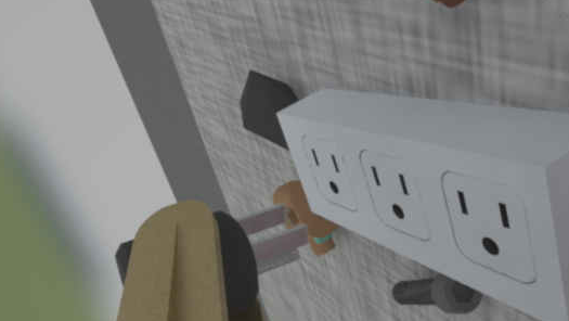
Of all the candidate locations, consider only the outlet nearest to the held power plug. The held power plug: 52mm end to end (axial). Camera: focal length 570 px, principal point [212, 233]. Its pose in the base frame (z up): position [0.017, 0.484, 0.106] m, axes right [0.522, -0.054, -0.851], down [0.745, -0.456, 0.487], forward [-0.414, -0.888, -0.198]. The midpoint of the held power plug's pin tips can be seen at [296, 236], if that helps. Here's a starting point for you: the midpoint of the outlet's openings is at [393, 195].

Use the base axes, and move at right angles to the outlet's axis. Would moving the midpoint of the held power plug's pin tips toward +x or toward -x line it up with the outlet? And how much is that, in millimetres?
5 mm +x
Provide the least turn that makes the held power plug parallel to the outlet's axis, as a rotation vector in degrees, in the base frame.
[7, 8, 0]
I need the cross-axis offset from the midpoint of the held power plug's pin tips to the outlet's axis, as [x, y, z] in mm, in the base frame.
[5.5, 2.9, 0.0]
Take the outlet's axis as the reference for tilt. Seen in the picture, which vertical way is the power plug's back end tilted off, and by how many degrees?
Up, 10.0°
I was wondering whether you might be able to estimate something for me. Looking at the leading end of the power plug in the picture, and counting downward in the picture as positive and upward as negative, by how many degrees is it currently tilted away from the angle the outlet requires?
+10.0°
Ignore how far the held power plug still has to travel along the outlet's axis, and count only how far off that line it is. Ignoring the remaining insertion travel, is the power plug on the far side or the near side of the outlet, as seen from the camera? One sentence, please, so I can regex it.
It is on the far side.
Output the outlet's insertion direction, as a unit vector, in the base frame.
[0.00, 0.00, -1.00]
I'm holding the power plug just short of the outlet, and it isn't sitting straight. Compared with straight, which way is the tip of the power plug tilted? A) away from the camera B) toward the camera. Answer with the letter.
A
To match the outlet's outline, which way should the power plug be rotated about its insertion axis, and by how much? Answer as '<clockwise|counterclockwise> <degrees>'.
counterclockwise 13.9
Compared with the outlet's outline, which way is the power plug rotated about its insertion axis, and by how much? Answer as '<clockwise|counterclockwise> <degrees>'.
clockwise 13.9
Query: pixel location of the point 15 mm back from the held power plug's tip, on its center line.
[251, 253]
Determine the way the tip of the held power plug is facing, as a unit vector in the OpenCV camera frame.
[0.92, -0.32, 0.25]
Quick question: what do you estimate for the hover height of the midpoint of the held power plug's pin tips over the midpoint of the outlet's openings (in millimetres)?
31
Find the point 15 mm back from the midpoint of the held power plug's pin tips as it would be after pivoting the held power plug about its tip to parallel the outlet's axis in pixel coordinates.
[254, 261]
